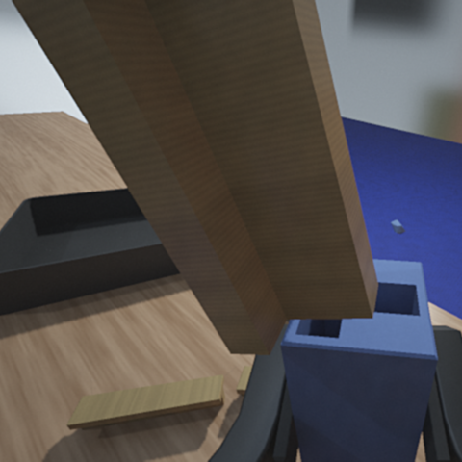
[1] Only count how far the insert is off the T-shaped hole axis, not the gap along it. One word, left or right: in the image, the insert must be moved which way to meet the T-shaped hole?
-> right
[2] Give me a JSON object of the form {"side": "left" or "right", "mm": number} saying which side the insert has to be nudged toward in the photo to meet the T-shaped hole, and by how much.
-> {"side": "right", "mm": 7.4}
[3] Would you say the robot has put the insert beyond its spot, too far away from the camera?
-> No
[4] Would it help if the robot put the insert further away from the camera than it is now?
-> Yes
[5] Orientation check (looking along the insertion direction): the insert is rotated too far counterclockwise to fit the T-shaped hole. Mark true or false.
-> False
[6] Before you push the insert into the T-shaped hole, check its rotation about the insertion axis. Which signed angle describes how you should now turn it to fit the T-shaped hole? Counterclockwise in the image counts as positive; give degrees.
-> +5°
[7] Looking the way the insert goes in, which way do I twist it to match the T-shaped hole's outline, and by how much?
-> Counterclockwise, 5°
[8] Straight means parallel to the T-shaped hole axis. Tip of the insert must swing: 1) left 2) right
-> 1
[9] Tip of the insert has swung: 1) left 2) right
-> 2
